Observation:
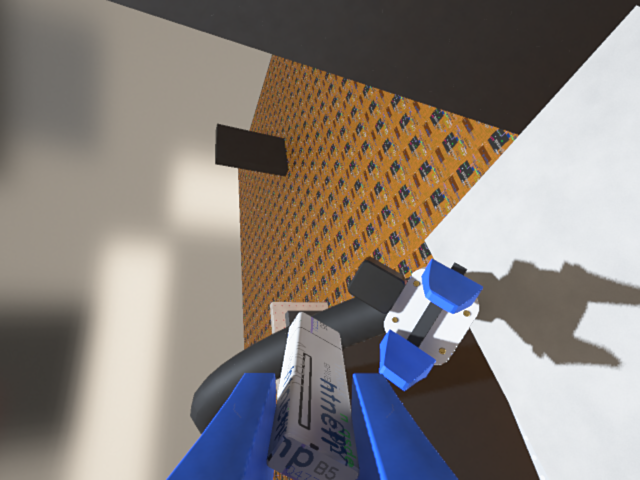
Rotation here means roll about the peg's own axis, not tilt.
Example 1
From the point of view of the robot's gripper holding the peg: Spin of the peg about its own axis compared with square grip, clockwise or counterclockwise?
Clockwise
